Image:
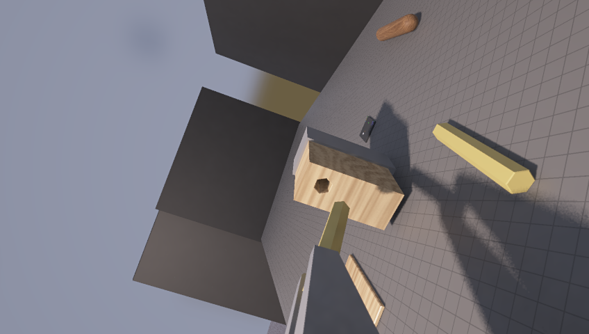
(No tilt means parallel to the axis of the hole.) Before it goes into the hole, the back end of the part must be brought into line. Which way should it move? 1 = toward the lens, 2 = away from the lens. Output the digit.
2
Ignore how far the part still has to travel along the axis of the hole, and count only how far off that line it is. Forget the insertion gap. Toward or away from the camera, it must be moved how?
Toward the camera
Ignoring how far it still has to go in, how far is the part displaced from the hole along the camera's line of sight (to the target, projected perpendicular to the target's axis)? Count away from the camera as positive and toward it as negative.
+3.7 mm
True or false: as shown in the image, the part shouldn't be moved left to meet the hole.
False
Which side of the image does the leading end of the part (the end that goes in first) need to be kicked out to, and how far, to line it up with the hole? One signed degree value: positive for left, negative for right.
12°
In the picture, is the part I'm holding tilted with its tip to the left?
No
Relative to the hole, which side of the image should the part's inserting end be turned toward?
Left
